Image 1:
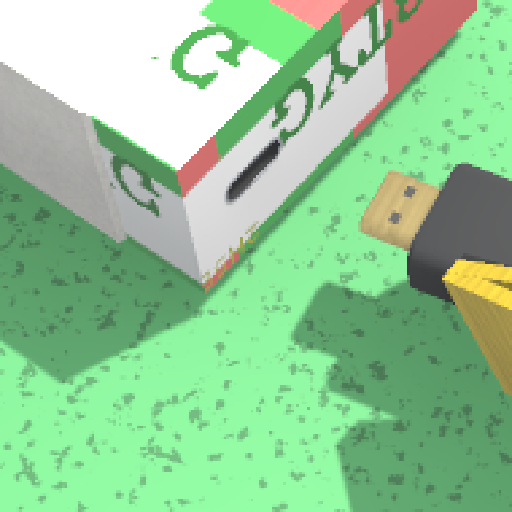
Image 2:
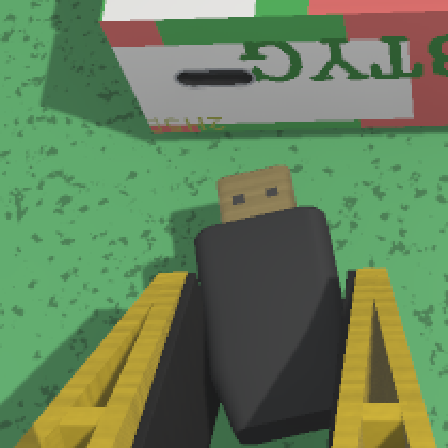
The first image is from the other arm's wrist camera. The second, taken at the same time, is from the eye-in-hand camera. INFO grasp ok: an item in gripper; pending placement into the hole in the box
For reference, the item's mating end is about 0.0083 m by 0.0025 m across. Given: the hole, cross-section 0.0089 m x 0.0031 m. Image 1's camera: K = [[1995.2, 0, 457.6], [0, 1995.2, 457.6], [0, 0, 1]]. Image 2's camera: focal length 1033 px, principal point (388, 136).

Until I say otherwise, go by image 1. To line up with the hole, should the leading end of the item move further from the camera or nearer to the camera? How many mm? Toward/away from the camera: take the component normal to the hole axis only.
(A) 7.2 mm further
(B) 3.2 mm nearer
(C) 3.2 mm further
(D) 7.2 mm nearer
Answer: B
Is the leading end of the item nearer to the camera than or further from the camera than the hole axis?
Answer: Further
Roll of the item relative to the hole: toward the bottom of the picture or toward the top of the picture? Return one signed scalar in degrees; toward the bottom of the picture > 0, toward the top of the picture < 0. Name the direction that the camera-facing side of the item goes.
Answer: 0
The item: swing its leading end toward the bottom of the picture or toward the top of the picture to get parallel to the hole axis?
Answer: Up
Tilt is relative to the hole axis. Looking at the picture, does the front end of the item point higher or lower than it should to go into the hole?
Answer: lower
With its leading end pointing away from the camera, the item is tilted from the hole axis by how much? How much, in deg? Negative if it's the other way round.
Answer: -6
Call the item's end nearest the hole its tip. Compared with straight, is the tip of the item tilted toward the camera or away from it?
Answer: The tip is tilted 6° toward the camera.
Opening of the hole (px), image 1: (253, 170)
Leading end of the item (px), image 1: (375, 200)
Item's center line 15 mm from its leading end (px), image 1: (501, 249)
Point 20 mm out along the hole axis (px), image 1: (398, 263)
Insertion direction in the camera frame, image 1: [-0.80, -0.53, 0.29]
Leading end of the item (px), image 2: (252, 175)
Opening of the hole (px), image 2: (214, 77)
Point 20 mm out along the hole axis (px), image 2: (197, 232)
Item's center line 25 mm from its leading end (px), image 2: (288, 391)
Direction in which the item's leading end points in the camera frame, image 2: [-0.21, -0.84, 0.51]
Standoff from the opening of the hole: 12.6 mm
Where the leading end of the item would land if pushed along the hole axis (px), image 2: (260, 81)
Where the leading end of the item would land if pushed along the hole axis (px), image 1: (285, 143)
